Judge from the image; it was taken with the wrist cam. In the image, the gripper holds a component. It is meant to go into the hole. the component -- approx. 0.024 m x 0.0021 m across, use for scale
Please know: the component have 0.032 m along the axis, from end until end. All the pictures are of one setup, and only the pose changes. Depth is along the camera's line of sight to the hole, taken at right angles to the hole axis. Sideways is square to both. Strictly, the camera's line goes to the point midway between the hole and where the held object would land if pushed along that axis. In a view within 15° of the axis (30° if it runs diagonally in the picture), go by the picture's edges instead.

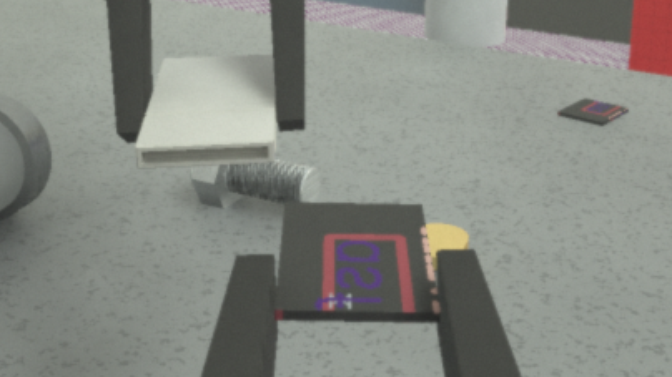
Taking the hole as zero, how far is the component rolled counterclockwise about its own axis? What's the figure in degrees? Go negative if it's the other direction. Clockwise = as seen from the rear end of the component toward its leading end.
-3

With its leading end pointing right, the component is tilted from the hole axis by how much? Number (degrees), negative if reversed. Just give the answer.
2

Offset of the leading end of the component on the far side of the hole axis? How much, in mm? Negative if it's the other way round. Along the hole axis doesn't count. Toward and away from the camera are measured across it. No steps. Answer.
-2

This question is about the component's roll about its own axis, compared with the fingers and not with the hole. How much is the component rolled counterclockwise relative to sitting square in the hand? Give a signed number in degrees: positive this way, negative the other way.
-3

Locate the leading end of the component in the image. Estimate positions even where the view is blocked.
(353, 207)

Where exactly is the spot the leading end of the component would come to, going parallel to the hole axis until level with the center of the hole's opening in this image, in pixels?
(346, 150)

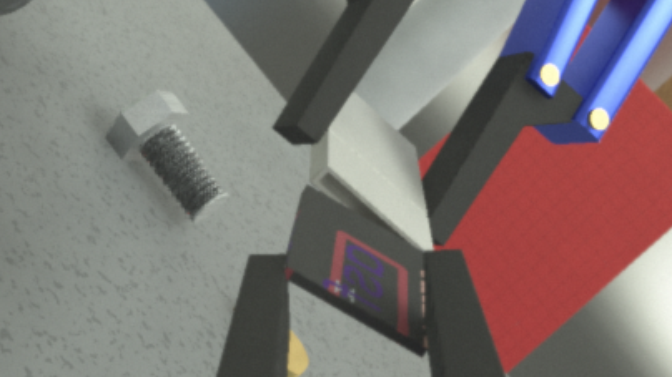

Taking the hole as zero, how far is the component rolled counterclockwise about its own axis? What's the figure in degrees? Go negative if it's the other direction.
14

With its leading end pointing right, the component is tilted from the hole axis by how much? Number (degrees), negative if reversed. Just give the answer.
3

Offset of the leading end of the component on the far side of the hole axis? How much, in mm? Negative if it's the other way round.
-2

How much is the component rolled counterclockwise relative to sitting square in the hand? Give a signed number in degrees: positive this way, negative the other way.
-32

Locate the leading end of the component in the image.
(363, 222)

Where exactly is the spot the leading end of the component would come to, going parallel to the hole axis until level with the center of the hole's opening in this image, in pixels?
(362, 212)

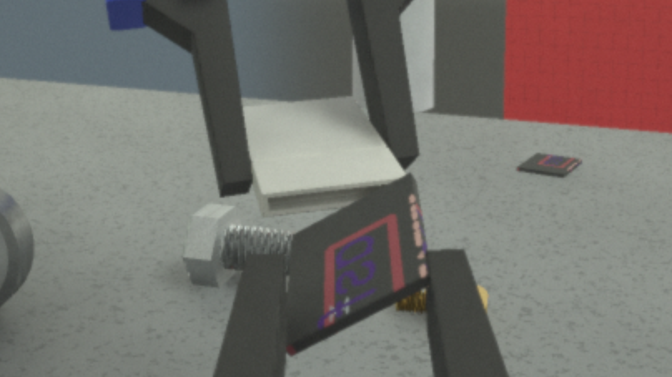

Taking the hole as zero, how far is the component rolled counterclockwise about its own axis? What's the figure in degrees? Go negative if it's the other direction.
29

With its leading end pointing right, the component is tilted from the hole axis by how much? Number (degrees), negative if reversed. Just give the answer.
12

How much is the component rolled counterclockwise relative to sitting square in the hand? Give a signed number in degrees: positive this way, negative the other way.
29

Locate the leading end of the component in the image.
(353, 207)

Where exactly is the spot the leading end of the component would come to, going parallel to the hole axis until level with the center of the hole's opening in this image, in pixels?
(346, 193)

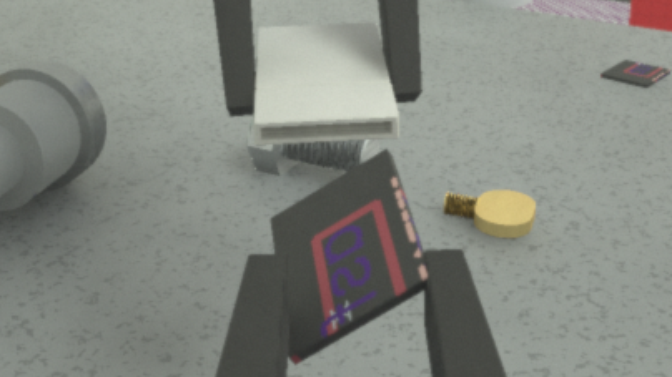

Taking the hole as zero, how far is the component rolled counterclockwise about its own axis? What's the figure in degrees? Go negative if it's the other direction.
31

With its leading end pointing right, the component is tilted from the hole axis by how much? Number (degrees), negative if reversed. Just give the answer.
-4

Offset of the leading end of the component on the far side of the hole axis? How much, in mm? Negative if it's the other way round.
3

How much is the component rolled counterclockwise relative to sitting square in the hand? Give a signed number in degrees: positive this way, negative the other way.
30

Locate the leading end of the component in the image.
(331, 186)

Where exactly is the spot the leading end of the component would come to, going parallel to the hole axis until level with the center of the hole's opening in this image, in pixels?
(327, 145)
